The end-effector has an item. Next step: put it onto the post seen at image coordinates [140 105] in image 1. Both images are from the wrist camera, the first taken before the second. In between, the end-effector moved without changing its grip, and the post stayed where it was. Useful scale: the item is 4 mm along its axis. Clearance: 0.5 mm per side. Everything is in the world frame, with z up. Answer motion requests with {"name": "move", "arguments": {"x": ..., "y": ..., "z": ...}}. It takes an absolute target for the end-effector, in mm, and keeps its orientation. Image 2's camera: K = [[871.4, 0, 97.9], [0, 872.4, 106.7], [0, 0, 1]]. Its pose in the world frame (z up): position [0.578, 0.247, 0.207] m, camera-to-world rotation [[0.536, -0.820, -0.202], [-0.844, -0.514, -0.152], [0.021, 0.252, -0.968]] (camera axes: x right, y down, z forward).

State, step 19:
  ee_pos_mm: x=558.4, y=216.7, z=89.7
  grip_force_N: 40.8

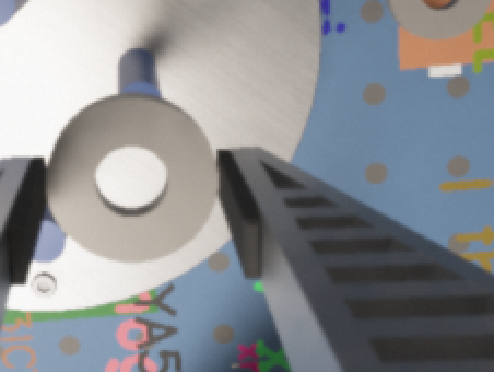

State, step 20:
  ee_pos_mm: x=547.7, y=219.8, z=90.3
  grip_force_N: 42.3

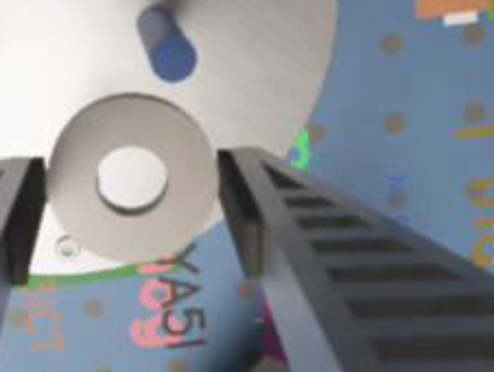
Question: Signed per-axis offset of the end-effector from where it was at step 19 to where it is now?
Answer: x=-10.7, y=3.1, z=0.6
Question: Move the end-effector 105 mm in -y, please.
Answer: {"name": "move", "arguments": {"x": 547.7, "y": 114.8, "z": 90.3}}
